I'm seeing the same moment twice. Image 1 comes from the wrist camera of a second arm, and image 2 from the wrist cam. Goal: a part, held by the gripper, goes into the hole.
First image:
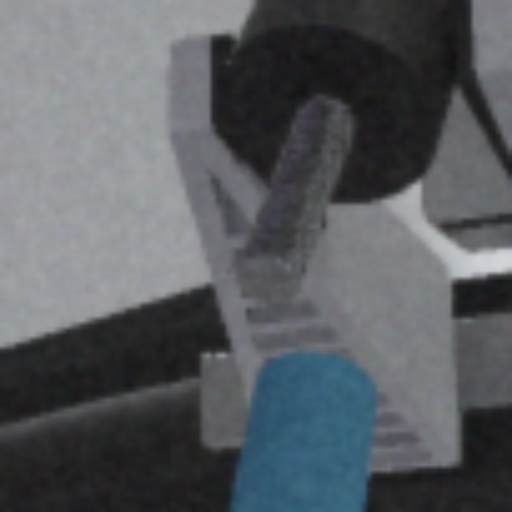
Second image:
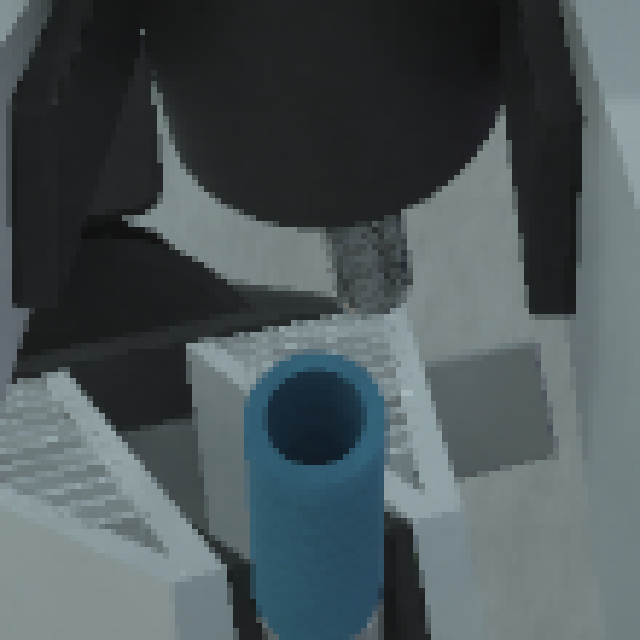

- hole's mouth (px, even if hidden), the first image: [315, 392]
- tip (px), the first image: [266, 283]
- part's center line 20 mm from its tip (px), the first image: [319, 139]
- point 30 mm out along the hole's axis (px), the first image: [352, 164]
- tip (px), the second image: [373, 281]
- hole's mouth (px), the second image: [315, 416]
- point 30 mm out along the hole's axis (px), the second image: [310, 156]
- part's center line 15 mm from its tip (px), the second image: [349, 155]
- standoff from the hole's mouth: 9.2 mm
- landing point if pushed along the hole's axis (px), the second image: [372, 354]
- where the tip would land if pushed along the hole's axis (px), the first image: [250, 359]
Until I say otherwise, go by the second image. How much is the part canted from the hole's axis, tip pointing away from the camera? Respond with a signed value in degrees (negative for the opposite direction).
1
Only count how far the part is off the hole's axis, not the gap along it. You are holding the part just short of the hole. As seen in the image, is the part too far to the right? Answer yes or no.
Yes
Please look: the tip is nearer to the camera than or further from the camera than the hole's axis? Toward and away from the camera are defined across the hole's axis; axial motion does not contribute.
further
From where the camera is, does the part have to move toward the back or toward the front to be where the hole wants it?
front
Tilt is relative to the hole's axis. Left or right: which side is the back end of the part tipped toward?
Left
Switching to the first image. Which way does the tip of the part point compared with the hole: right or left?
Left
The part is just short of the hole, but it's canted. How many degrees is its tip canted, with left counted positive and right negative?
+7°
